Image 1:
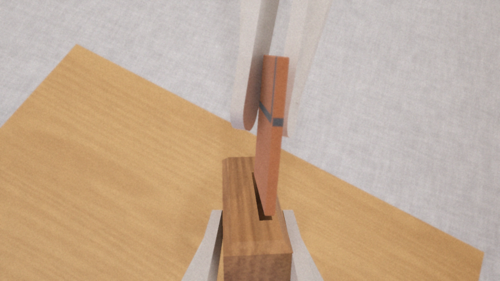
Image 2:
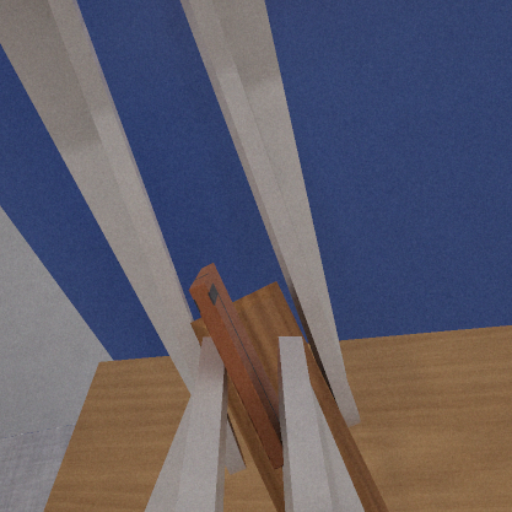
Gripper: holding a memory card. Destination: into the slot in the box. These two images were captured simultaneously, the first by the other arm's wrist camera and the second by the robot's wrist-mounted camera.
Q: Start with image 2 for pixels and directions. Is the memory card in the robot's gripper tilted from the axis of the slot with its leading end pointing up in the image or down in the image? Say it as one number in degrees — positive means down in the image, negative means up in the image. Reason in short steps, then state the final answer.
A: Leading end at [239, 332]
30 mm back along its center line: [239, 372]
If it were straight, that would be at [235, 326]
The difference has a component of 46.1 px down in the image
At about 8.28 px/mm, that's 46.1 / 8.28 = 5.6 mm
Its tail end leans asin(5.6 / 30) = 11° that way, so its leading end points up in the image
Final answer: -11

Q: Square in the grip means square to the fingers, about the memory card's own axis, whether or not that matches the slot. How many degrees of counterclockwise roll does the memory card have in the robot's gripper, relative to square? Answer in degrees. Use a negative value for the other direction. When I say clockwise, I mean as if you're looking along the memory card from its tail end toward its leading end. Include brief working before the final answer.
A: Across its leading end, its midline runs from [233, 335] to [245, 329]
Square in the fingers, that would run from [233, 332] to [246, 332]
So it's rolled about 25° counterclockwise
Final answer: 25

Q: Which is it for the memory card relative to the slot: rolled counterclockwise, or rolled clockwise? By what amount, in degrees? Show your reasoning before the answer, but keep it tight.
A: Across its leading end, its midline runs from [233, 335] to [245, 329]
Matched to the slot, that would run from [233, 335] to [245, 329]
So it's rolled about 0°
Final answer: 0°

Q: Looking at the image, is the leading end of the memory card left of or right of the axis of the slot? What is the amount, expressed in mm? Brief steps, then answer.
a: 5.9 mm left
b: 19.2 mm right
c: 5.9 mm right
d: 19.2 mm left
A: Leading end at [239, 332], slot at [274, 429]
Gap along the axis ≈ 11.8 mm
Pushed straight in, it lands at [240, 334]
Its miss has a component of 33.8 px left
Scale that way ≈ 5.77 px/mm
Offset = 33.8 / 5.77 = 5.9 mm
Final answer: a

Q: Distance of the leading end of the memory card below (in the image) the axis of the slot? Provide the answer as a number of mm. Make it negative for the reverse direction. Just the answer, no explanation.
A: -16.0
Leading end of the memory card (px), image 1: [262, 192]
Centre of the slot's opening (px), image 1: [260, 193]
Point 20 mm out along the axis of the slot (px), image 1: [262, 133]
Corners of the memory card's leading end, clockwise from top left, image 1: [253, 174], [261, 174], [274, 216], [264, 216]
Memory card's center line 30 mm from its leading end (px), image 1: [273, 65]
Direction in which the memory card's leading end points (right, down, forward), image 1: [-0.07, 0.96, 0.27]
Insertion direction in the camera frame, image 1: [-0.02, 0.90, 0.44]
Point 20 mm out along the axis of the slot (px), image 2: [278, 442]
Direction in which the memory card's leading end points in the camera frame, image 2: [-0.02, 0.02, 1.00]
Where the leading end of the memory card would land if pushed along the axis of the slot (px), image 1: [261, 231]
